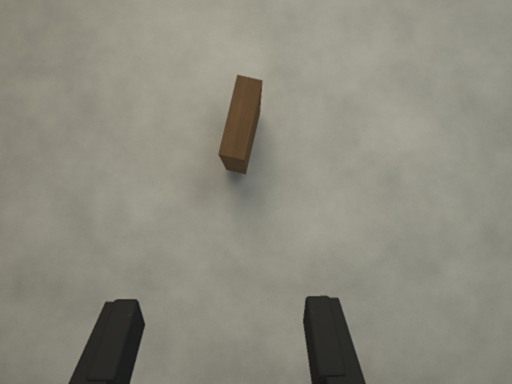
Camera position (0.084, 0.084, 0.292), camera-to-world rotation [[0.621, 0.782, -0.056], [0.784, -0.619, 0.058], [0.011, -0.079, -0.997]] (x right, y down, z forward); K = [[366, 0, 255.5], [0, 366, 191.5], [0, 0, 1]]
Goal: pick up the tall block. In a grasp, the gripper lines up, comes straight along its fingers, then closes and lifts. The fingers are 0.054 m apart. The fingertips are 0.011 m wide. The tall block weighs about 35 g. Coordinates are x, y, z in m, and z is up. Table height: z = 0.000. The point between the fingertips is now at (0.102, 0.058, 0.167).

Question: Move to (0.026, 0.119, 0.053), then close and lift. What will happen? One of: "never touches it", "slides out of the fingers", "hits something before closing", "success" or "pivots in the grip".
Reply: success

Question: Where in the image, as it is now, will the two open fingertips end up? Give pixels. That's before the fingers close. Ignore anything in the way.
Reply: (198, 120) and (279, 119)

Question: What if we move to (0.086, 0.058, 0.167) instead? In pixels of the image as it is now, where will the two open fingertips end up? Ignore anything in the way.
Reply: (114, 275) and (275, 272)

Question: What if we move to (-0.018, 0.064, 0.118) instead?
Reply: (33, 81) and (145, 80)

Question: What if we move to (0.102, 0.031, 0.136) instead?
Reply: (112, 335) and (243, 332)

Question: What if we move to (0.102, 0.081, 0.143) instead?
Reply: (206, 262) and (340, 260)

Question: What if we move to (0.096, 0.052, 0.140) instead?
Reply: (142, 294) and (274, 292)

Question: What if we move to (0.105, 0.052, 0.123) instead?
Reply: (164, 301) and (284, 299)

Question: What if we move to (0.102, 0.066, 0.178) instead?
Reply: (151, 305) and (327, 302)
